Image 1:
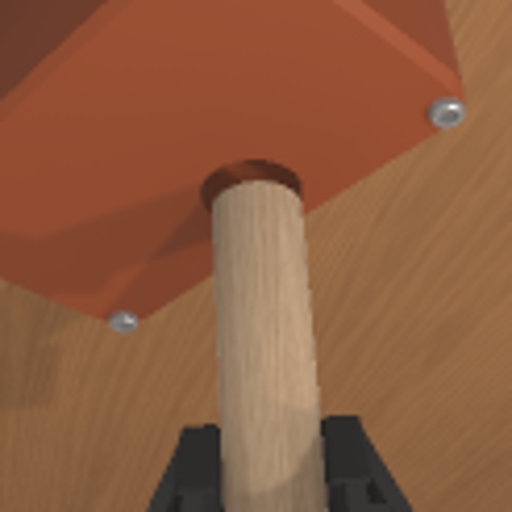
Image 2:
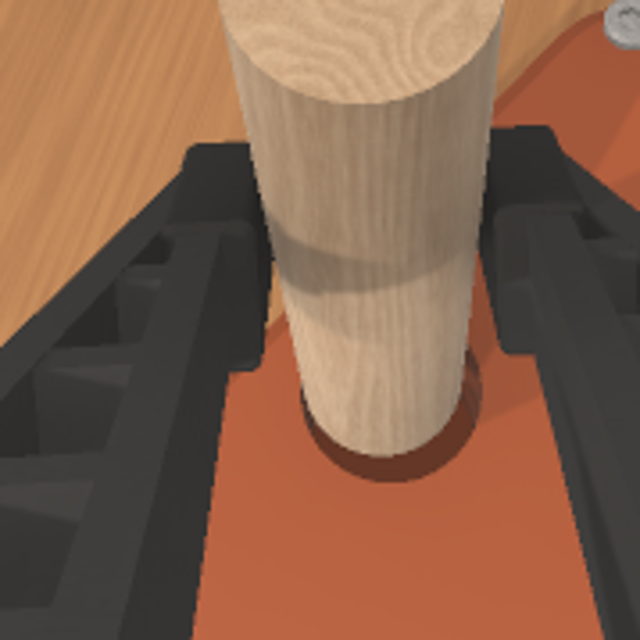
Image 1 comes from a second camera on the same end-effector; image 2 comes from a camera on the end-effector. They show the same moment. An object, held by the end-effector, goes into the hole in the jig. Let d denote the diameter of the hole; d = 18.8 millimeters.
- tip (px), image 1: x=257, y=209
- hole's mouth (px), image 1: x=251, y=192
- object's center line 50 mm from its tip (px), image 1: x=272, y=460
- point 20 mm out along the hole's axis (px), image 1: x=256, y=283
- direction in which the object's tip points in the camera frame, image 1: [-0.07, -0.90, 0.43]
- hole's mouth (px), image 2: x=391, y=390
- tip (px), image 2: x=382, y=374
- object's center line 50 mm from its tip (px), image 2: x=374, y=217
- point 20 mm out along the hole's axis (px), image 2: x=389, y=340
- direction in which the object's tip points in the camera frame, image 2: [-0.01, 0.45, 0.89]
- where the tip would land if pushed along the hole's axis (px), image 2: x=382, y=382
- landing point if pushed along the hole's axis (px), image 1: x=256, y=195
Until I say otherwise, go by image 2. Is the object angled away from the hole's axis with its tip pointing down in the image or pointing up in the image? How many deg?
0.0°
